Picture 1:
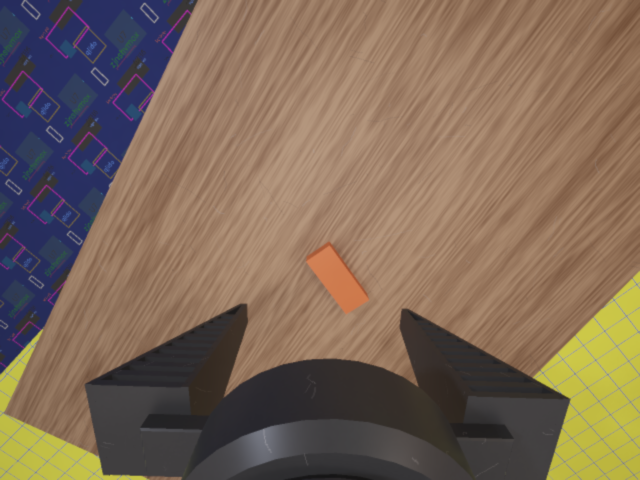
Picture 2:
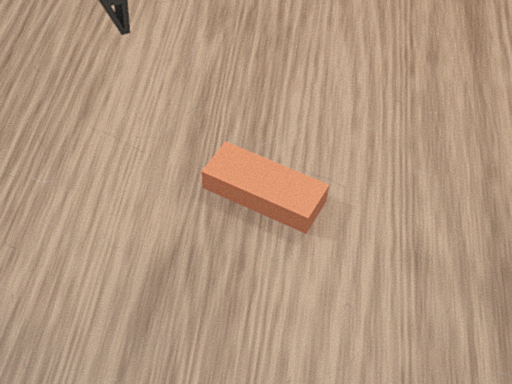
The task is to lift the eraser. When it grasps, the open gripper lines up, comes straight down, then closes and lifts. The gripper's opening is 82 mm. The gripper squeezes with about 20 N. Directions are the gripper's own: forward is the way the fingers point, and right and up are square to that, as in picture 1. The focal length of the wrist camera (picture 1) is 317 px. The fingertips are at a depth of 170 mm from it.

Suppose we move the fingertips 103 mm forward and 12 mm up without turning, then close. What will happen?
It slips out as the fingers close.
